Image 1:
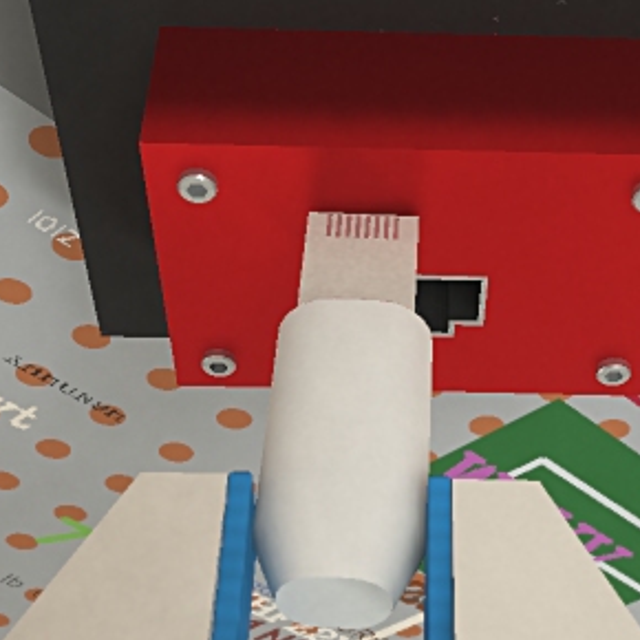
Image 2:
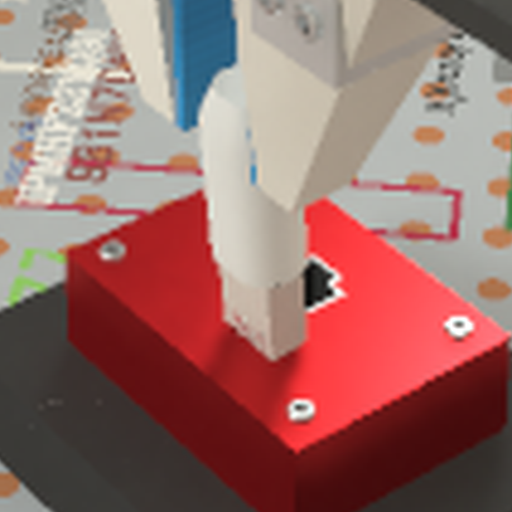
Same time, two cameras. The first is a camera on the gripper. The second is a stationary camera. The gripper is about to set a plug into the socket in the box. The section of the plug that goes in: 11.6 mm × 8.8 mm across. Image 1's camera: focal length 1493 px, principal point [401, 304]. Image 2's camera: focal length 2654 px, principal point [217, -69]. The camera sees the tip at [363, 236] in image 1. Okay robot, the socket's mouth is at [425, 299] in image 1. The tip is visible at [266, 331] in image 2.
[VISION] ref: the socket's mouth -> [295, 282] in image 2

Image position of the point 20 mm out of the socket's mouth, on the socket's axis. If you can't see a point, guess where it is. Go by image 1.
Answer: [425, 446]

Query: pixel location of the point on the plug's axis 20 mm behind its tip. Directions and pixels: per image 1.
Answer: [352, 373]

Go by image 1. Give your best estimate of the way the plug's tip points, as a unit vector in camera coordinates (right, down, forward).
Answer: [0.04, -0.70, 0.71]

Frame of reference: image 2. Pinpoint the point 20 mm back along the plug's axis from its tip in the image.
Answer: [257, 230]

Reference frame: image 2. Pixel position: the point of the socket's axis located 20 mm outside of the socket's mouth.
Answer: [296, 175]

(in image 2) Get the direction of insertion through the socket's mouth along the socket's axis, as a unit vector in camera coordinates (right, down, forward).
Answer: [0.01, 0.86, 0.51]

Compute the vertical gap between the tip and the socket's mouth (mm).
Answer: 0.6

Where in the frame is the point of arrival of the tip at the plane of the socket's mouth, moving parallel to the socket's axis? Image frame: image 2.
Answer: [266, 334]

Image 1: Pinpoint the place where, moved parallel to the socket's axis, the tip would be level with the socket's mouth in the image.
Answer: [363, 231]

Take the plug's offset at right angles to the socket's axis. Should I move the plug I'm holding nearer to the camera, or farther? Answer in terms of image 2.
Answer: I should move it farther.

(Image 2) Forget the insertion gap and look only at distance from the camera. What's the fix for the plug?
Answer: Move it away from the camera.

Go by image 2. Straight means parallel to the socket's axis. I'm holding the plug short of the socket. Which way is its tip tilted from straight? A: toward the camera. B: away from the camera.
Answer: B

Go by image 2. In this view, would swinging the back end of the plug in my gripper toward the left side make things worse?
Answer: Yes

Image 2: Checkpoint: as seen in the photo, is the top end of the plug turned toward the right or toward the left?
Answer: left

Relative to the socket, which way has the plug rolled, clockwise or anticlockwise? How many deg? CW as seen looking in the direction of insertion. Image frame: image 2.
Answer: 0°

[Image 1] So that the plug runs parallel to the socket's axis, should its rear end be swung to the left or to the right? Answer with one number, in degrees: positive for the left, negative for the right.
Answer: -1
